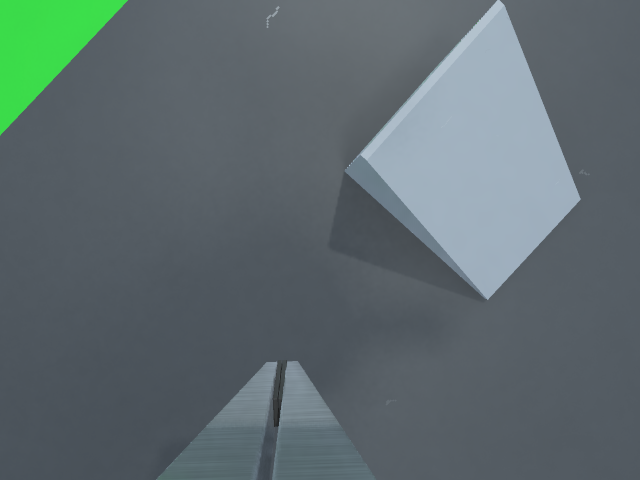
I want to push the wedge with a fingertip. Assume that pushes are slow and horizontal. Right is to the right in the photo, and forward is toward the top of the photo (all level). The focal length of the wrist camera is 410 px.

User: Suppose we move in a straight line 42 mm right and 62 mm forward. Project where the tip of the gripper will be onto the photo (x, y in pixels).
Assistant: (416, 179)

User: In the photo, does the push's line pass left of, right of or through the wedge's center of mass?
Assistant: Left of it

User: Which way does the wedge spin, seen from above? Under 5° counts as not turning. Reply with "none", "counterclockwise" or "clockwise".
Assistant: clockwise

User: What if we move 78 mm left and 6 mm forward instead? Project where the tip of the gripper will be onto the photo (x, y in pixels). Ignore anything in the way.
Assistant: (38, 358)

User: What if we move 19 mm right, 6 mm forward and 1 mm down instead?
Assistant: (339, 353)
